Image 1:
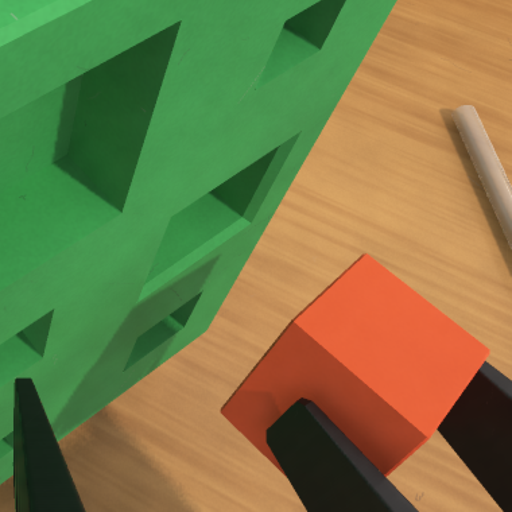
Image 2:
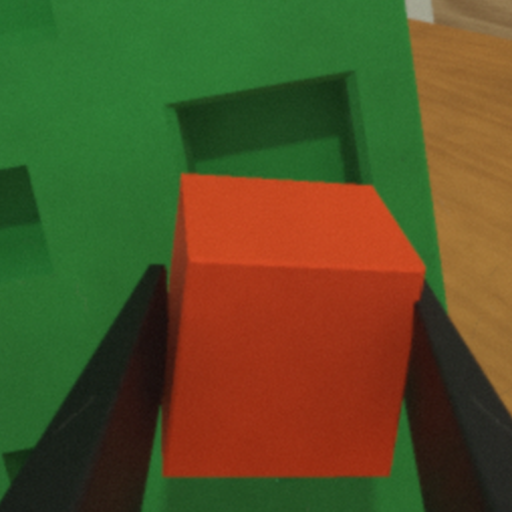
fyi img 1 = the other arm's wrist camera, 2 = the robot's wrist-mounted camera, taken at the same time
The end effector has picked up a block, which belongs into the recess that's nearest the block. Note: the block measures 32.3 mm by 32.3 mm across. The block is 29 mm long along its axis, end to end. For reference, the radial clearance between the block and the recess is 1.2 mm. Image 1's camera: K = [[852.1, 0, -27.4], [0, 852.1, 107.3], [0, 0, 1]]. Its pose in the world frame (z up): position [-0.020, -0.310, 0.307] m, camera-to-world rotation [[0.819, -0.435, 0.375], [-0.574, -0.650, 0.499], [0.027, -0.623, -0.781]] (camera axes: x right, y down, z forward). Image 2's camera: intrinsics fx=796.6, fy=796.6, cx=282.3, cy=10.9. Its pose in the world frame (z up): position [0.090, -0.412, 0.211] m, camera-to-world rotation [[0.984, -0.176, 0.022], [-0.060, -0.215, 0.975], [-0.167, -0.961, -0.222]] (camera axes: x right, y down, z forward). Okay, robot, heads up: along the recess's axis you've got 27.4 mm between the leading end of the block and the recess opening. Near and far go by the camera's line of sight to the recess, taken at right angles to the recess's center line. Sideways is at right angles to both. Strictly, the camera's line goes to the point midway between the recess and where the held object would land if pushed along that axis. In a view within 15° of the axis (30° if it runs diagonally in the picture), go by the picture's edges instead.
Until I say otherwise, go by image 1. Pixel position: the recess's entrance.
[215, 220]
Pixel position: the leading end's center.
[291, 331]
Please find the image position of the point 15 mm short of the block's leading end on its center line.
[352, 384]
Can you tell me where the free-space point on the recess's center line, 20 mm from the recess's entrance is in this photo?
[282, 287]
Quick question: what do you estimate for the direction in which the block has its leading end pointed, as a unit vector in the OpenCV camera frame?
[-0.65, -0.60, 0.47]
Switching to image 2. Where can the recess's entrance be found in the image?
[275, 176]
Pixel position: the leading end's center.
[266, 268]
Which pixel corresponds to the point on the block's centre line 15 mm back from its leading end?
[279, 317]
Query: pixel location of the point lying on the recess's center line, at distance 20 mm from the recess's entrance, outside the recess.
[281, 223]
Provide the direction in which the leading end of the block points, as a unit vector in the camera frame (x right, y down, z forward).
[-0.15, -0.19, 0.97]
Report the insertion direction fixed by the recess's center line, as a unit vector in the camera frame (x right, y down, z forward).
[-0.06, -0.21, 0.97]
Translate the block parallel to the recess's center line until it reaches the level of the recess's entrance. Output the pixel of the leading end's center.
[260, 197]
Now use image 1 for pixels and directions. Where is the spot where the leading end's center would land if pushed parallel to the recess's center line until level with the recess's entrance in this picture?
[200, 237]
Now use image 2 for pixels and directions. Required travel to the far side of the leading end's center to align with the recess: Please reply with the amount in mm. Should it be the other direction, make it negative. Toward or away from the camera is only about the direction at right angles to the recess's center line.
-4.1
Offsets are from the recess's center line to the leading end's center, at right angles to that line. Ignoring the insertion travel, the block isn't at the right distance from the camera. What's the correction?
Bring it closer to the camera.
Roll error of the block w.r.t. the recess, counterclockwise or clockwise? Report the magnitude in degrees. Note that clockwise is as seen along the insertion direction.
17.3° clockwise
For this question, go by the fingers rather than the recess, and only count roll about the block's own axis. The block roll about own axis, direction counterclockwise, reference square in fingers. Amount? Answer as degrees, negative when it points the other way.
-7.6
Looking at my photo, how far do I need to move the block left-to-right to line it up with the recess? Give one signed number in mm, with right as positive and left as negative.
+3.4 mm
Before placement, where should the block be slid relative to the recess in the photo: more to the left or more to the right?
It should be slid more to the right.
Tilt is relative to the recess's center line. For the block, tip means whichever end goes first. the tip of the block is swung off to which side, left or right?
left
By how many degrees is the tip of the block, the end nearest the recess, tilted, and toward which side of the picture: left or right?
5.6° to the left
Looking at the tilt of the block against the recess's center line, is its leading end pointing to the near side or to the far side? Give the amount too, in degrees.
1.0° to the far side
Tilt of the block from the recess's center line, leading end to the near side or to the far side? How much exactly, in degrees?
1.0° to the far side
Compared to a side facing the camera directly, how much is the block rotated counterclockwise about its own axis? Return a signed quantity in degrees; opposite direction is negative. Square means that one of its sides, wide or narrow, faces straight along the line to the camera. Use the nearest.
-21.1
